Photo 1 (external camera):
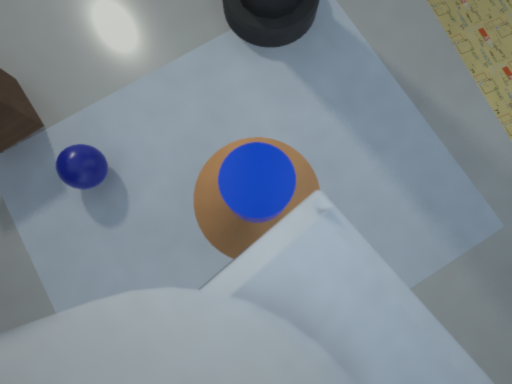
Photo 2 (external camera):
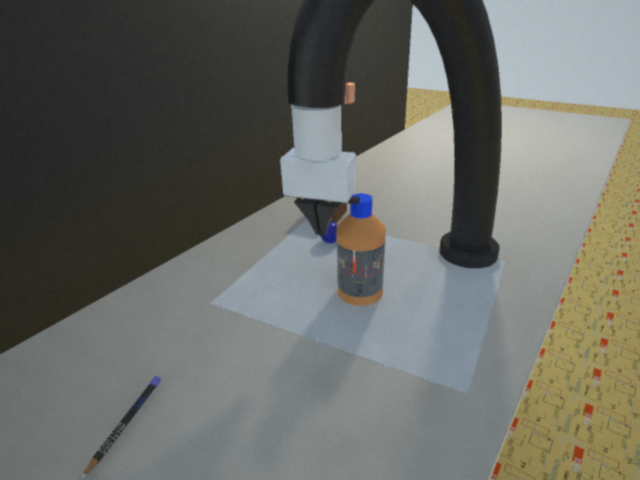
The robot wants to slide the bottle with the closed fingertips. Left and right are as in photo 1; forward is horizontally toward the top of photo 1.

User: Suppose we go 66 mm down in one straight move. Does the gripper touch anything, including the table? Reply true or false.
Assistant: true
